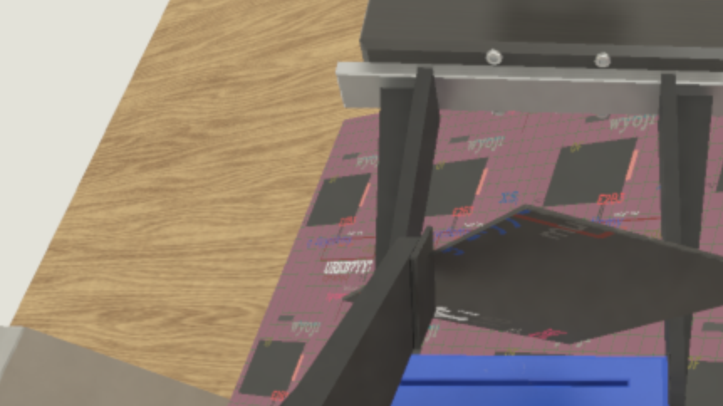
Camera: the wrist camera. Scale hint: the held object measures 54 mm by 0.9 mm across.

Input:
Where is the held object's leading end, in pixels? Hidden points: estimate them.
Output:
[462, 322]

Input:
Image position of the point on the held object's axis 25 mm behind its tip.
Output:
[511, 305]

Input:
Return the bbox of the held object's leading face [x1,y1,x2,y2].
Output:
[348, 298, 564, 343]

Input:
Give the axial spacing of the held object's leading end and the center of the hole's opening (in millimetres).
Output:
24.2

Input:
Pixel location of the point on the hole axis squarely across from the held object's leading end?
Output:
[508, 338]

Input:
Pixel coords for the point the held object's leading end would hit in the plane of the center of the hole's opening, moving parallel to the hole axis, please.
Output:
[473, 366]

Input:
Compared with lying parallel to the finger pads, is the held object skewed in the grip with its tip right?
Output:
no

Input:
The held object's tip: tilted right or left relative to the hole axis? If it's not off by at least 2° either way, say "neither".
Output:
left

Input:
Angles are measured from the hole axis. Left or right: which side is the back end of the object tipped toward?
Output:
Right

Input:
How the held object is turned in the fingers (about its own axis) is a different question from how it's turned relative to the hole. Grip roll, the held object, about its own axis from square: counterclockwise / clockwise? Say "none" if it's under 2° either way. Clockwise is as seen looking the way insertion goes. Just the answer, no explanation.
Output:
clockwise

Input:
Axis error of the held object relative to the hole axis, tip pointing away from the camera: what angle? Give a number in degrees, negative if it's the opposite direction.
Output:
24

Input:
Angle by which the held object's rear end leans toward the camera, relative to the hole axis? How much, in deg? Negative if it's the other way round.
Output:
24

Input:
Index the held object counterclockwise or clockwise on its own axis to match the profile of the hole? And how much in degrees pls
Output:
1° counterclockwise

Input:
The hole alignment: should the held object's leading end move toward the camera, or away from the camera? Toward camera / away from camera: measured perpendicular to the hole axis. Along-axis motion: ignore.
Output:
toward

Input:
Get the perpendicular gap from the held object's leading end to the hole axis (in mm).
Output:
11.1
